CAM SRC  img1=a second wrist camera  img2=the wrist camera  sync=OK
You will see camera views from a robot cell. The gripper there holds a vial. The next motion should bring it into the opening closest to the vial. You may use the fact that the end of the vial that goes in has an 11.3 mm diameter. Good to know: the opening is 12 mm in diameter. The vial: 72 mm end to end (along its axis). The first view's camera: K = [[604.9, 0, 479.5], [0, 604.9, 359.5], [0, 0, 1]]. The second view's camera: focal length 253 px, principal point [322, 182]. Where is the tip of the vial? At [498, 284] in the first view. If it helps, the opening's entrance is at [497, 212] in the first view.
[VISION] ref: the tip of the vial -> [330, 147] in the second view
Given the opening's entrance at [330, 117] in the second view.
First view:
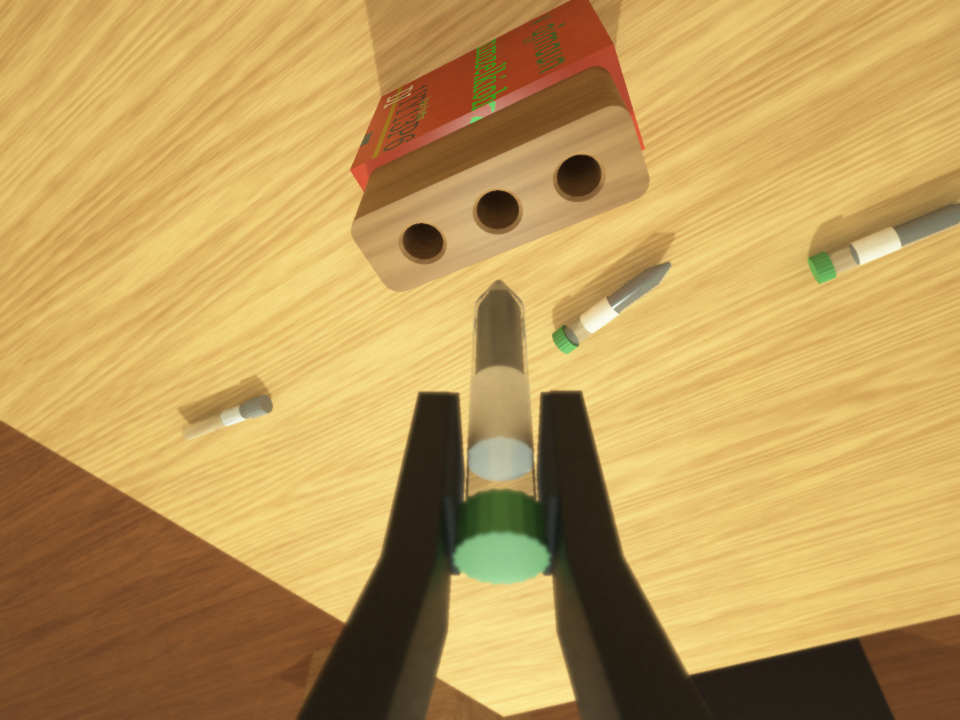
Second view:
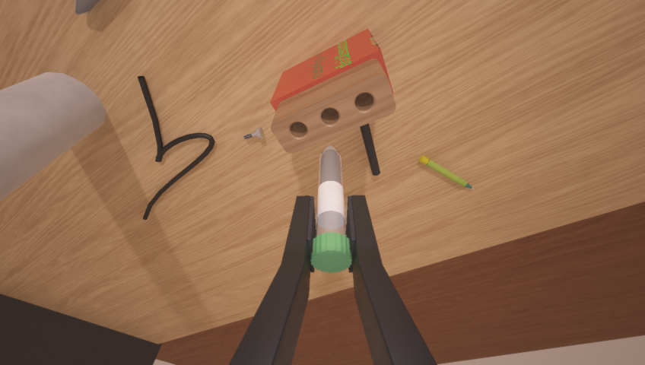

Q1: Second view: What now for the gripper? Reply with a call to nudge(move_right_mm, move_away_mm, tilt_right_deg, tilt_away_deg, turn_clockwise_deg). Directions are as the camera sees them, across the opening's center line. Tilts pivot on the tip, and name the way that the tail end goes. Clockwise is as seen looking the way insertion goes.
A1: nudge(0.1, 0.0, 0, 0, 0)
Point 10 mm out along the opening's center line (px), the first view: [497, 229]
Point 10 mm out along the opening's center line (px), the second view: [330, 124]
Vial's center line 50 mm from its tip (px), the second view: [330, 215]
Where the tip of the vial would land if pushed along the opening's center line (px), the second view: [329, 117]
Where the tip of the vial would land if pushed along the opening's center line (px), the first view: [498, 211]
